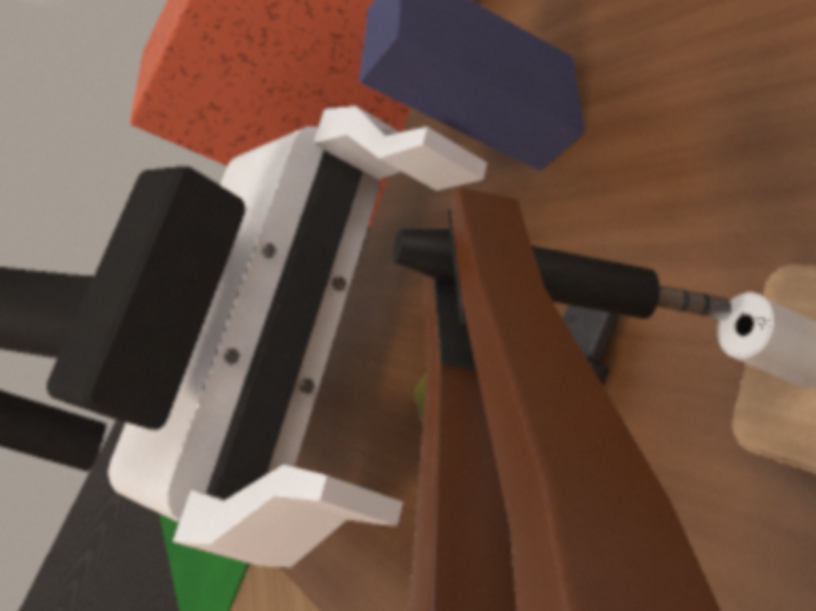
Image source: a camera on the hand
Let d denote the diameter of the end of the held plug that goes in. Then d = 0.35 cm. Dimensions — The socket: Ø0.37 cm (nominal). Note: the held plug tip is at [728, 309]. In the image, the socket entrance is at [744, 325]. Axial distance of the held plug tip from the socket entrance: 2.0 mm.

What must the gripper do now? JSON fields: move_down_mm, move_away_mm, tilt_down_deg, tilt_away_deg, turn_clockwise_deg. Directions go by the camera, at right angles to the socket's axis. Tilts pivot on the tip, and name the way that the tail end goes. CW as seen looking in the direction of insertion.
{"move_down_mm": 1.1, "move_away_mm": -2.3, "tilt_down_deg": -13, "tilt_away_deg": -9, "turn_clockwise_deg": 0}
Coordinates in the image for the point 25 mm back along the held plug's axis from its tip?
[580, 280]
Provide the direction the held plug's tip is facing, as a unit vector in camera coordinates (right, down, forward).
[0.97, 0.21, 0.15]
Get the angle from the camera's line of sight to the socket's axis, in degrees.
45
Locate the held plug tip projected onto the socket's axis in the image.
[735, 320]
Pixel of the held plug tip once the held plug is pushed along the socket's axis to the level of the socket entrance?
[737, 313]
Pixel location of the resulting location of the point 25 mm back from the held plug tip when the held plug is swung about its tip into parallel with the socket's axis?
[605, 252]
